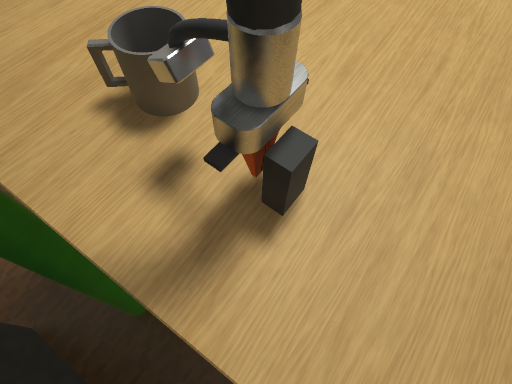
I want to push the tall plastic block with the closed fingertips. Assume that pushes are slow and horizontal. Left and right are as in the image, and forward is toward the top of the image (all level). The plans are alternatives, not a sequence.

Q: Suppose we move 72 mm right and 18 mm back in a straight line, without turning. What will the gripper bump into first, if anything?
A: The tall plastic block

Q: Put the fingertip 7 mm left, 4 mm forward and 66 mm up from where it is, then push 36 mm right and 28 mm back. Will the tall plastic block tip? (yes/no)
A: yes

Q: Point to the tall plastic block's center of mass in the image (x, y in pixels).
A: [286, 174]
